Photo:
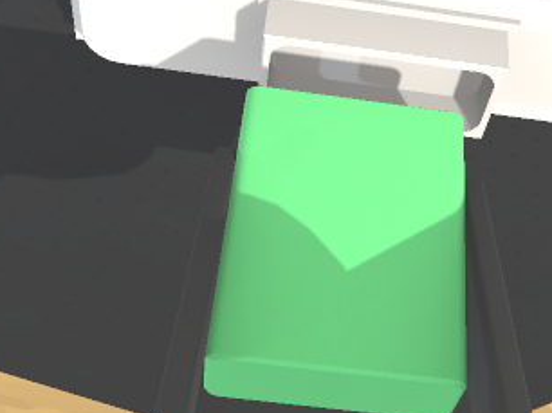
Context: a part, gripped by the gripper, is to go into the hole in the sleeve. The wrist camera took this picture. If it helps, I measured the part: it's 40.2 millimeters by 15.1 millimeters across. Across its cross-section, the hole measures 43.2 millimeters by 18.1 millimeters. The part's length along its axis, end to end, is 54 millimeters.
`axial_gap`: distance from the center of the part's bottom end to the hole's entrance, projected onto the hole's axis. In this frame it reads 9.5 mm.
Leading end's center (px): [352, 122]
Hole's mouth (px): [378, 90]
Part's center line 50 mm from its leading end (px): [334, 366]
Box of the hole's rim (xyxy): [264, 43, 499, 134]
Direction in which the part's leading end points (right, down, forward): [0.06, -0.82, 0.57]
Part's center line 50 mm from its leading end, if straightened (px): [334, 366]
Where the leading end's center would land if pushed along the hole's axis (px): [354, 85]
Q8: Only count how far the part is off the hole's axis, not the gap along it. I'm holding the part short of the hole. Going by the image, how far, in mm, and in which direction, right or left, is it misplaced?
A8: 4.6 mm, left
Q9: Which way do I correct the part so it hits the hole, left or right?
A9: right
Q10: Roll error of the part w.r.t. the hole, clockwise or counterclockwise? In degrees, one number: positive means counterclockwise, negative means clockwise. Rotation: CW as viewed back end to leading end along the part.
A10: 0
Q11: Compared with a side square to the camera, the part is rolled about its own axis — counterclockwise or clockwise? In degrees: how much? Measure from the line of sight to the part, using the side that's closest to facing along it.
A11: Clockwise, 5°
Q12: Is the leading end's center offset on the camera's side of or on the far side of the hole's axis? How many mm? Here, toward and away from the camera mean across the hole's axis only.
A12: Camera's side, 1.2 mm
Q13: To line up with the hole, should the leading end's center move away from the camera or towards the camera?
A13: Away
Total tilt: 0°
